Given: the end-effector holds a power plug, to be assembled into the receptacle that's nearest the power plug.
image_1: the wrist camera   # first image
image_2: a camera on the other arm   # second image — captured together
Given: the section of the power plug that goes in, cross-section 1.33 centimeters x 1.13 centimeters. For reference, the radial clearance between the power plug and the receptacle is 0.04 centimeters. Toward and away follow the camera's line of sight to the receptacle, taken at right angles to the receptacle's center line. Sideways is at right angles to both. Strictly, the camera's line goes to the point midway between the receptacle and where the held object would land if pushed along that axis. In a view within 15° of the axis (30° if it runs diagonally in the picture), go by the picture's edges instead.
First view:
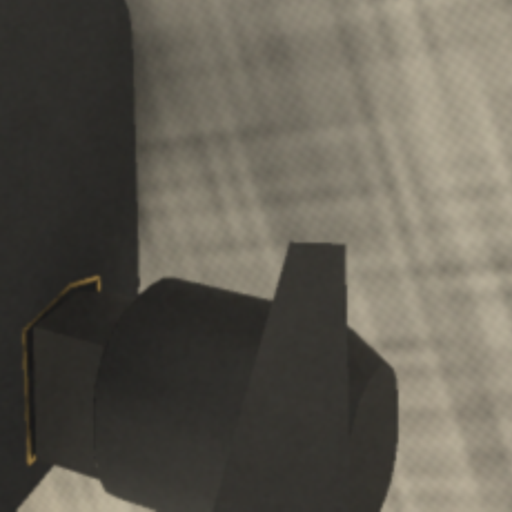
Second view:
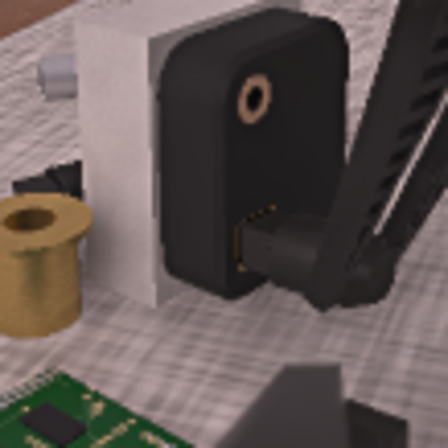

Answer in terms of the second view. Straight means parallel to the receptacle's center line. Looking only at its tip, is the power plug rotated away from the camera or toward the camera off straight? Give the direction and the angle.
Toward the camera, 2°
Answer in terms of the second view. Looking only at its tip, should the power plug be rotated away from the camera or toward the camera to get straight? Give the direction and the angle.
Away from the camera, 2°
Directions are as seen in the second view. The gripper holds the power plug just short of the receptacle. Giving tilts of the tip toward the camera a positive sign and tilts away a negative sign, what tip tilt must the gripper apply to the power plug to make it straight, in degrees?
-2°
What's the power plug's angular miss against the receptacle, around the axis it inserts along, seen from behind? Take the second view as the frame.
6 degrees clockwise
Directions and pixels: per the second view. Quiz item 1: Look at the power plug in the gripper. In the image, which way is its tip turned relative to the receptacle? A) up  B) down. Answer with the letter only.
B
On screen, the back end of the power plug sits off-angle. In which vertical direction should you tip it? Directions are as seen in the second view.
Down
